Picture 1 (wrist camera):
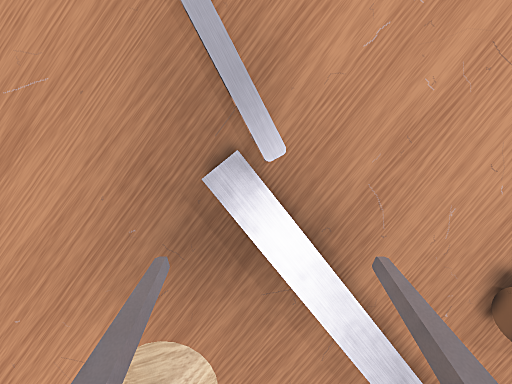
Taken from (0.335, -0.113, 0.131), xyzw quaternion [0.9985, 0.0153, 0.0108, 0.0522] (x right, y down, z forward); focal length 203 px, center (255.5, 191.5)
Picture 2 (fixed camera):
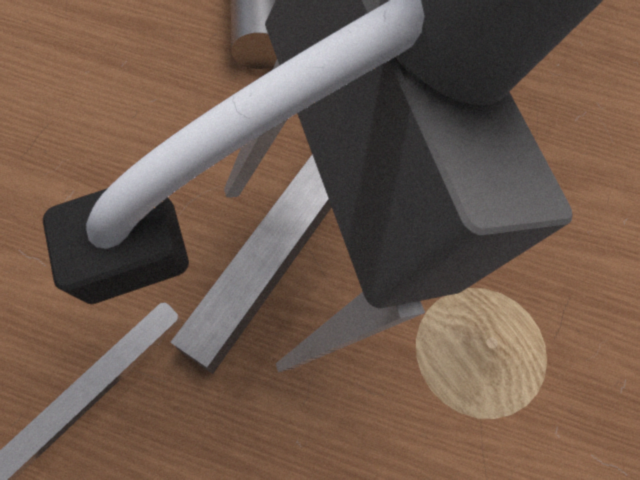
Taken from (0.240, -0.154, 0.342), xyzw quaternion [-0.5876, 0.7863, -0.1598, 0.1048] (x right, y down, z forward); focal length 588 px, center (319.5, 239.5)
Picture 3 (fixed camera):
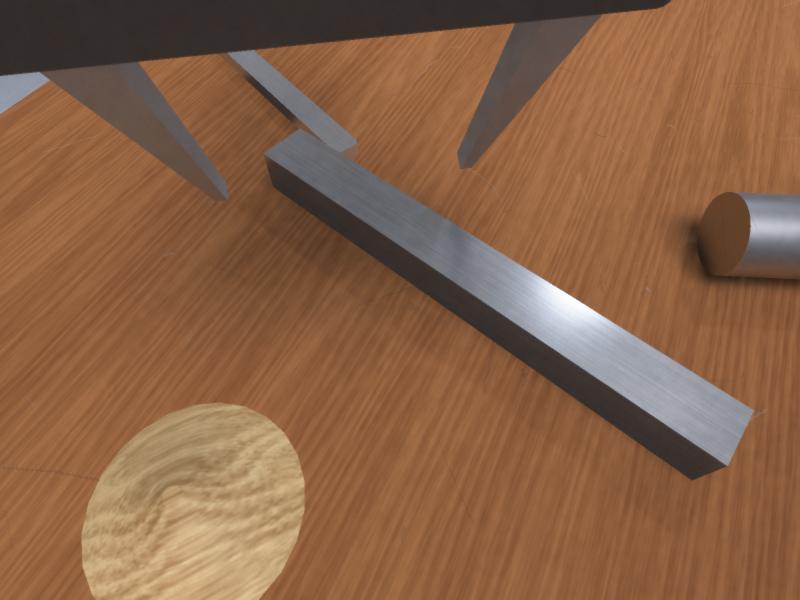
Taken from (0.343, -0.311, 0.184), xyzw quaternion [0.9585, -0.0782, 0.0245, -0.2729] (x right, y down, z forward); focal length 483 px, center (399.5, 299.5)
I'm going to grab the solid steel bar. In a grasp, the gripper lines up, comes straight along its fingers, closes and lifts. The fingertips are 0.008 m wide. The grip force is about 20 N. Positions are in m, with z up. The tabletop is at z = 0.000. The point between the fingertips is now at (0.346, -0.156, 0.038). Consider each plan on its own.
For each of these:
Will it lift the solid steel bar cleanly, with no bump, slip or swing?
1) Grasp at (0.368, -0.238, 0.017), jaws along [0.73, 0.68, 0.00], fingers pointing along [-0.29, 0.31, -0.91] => No
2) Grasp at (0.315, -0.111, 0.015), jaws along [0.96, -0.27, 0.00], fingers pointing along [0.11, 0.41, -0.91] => No
